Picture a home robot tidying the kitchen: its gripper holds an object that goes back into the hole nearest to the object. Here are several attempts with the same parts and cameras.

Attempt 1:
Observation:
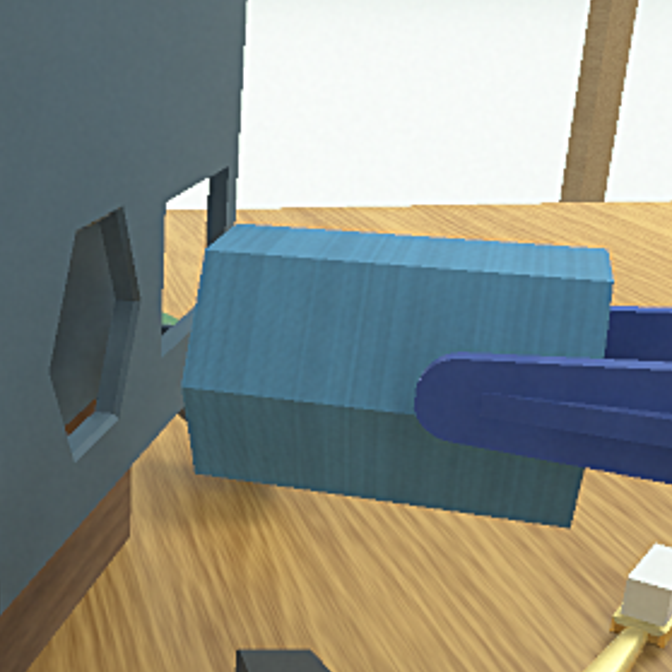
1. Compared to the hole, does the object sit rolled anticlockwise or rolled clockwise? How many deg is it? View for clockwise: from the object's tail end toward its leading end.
0 degrees

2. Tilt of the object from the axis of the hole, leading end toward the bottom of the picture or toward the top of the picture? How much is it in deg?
0 degrees

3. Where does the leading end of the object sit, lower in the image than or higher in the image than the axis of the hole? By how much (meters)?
0.000 m

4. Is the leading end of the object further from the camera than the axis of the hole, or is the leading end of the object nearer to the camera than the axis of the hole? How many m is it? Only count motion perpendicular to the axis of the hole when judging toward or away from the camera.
0.000 m

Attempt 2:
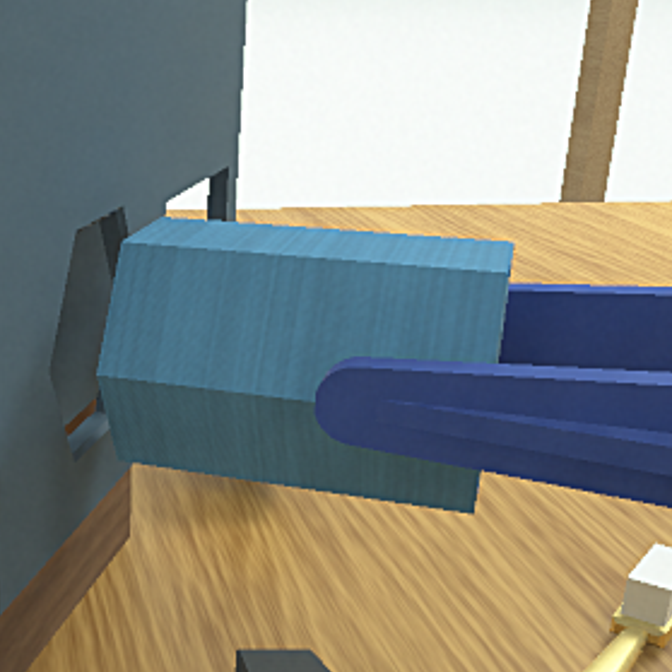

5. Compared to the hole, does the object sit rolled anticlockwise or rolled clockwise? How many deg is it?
0 degrees

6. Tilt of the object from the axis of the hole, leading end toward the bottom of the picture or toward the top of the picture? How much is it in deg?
0 degrees

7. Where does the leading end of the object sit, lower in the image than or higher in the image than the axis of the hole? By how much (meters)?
0.000 m

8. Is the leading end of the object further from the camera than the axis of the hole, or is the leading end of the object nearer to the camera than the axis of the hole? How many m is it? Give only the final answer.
0.000 m

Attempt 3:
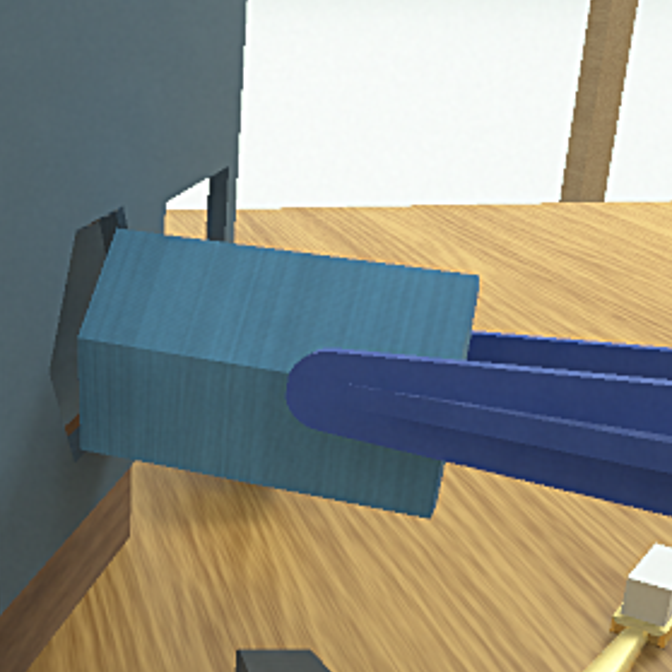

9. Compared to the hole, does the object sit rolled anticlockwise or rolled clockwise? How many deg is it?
18 degrees clockwise

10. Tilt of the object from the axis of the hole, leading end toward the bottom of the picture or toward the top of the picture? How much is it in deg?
3 degrees up

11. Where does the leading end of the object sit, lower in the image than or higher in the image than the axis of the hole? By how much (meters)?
0.001 m lower

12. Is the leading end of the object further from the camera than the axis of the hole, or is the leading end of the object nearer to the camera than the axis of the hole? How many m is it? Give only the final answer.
0.004 m further

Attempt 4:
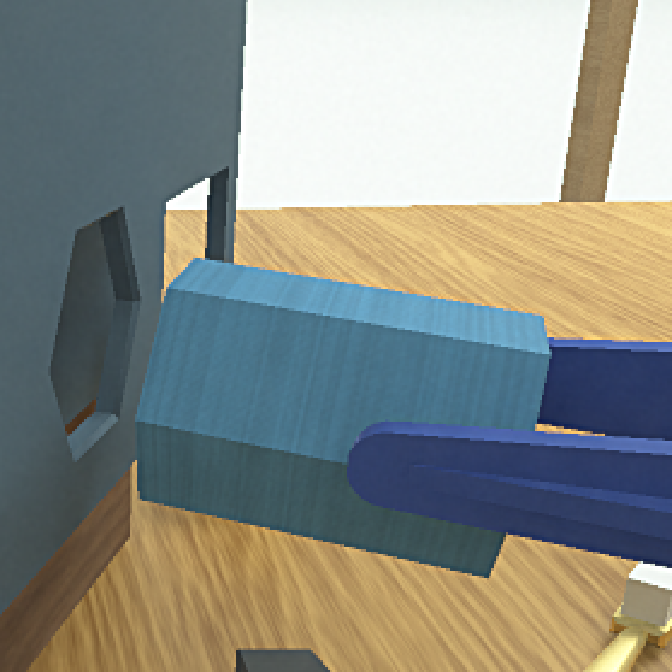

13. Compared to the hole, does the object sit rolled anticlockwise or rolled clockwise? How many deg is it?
0 degrees

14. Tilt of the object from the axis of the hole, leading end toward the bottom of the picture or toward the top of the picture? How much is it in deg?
4 degrees up

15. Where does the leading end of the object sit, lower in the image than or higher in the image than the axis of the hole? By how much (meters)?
0.006 m lower

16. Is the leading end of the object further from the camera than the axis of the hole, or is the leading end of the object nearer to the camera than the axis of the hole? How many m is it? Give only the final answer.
0.002 m further

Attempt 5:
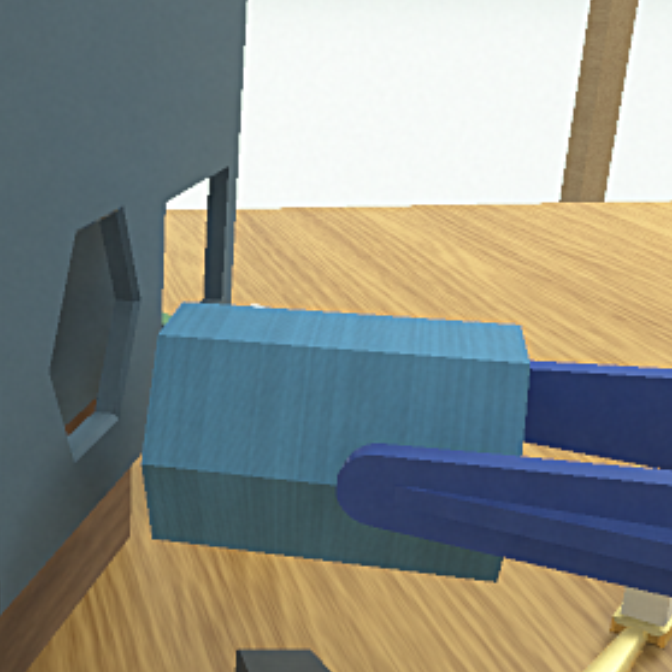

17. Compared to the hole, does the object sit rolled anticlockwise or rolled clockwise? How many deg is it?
0 degrees

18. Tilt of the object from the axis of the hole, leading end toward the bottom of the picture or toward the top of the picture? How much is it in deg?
2 degrees down

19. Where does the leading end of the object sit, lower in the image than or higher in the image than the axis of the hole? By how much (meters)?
0.013 m lower

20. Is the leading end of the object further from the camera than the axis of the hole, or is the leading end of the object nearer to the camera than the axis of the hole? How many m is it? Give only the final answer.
0.009 m further

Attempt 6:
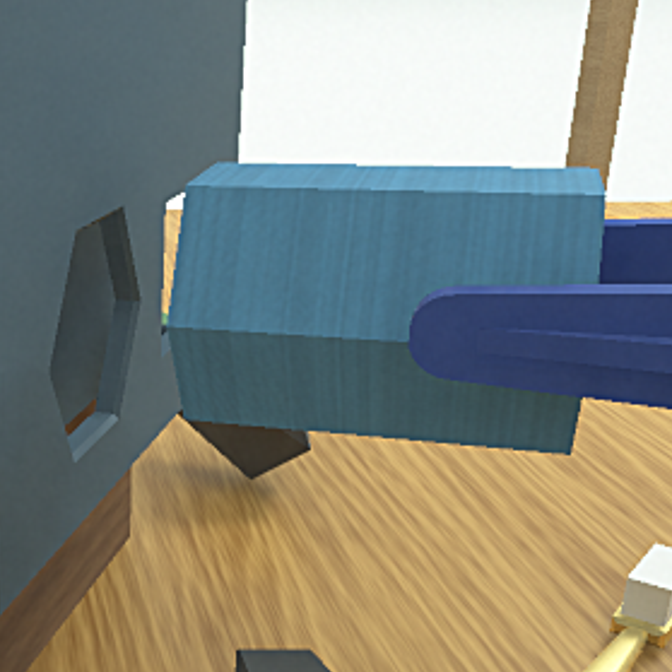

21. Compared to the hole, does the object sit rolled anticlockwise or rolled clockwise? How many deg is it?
1 degree anticlockwise

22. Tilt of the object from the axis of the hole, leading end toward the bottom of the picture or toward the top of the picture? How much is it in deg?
2 degrees down

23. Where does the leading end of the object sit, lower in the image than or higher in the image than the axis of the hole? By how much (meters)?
0.008 m higher

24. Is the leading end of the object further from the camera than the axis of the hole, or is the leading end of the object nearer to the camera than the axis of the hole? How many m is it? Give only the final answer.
0.005 m nearer

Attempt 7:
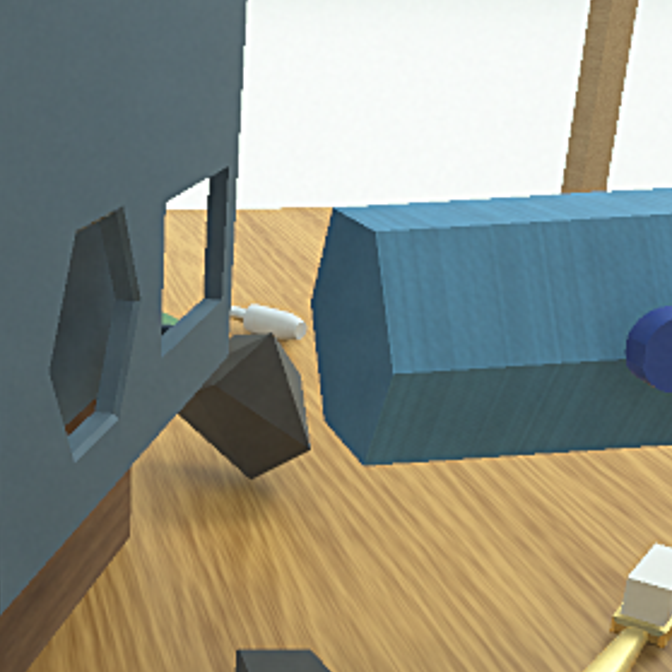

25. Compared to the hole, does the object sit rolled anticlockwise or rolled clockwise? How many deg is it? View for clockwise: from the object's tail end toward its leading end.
1 degree clockwise

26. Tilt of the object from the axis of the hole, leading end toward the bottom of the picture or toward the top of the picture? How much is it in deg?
10 degrees down

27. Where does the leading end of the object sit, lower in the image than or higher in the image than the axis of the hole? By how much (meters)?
0.004 m higher

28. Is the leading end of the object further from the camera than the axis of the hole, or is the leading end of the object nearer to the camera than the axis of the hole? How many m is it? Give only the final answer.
0.002 m further

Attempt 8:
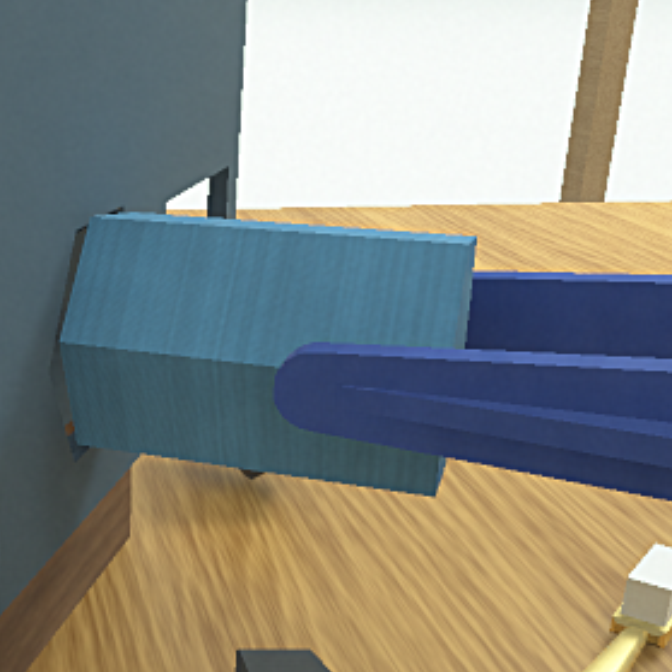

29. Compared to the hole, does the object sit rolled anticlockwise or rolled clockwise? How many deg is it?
8 degrees clockwise

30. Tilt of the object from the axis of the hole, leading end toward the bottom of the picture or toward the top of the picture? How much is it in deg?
0 degrees

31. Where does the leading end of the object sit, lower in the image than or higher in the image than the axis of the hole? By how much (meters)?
0.001 m higher

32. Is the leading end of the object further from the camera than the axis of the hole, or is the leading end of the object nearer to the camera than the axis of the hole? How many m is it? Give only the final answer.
0.002 m nearer
